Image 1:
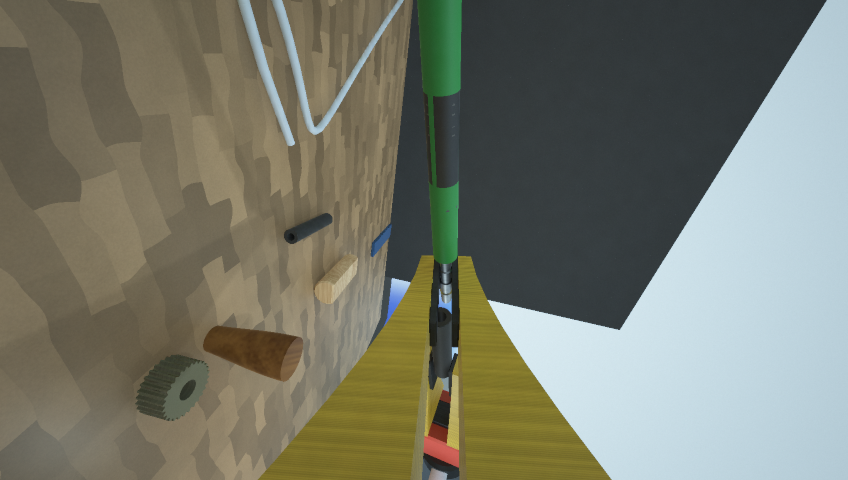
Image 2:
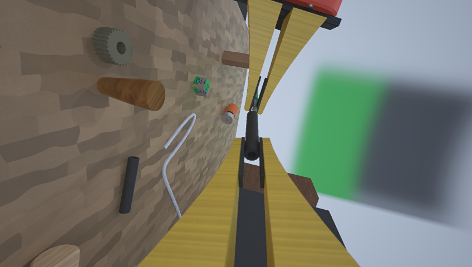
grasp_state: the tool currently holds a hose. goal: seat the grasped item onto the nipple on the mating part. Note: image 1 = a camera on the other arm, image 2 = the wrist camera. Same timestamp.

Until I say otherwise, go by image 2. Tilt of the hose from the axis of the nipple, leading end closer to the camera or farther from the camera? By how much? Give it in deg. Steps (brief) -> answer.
Leading end at (252, 115)
50 mm back along its center line: (251, 151)
If it were straight, that would be at (251, 151)
The difference has a component of 0.0 px farther from the camera
At about 1.21 px/mm, that's 0.0 / 1.21 = 0.0 mm
Its back end leans asin(0.0 / 50) = 0° that way
So: 0°

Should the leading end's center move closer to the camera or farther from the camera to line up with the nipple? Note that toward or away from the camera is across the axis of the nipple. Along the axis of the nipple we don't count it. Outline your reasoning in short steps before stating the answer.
Image 2: leading end at (252, 115), nipple at (254, 112)
Image 1: leading end at (440, 316), nipple at (446, 299)
Let g be the gap along the axis, d the offset away from image 2's camera, and s the offset to the right in image 2
s ≈ -2.1 mm
In image 2 it looks 2.8 mm out along the axis: 0.45 g + 0.9 d + 0.01 s = 2.8
In image 1 it looks 7.1 mm out along the axis: 0.56 g - 0.78 d + 0.28 s = 7.1
Solving: g = 10.7 mm, d = -2.2 mm
So: farther

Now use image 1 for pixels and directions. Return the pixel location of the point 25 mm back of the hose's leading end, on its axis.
(441, 344)

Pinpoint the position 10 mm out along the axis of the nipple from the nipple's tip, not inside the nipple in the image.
(446, 312)

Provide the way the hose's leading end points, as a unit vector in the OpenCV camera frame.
[-0.06, -0.70, -0.71]

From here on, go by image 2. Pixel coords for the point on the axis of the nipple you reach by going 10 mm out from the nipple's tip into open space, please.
(254, 117)

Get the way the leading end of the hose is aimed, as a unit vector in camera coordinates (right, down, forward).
[0.08, -0.55, 0.83]

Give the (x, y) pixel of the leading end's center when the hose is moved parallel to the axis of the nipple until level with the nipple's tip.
(252, 110)

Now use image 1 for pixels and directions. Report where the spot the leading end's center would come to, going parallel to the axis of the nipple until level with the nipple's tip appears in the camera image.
(439, 302)
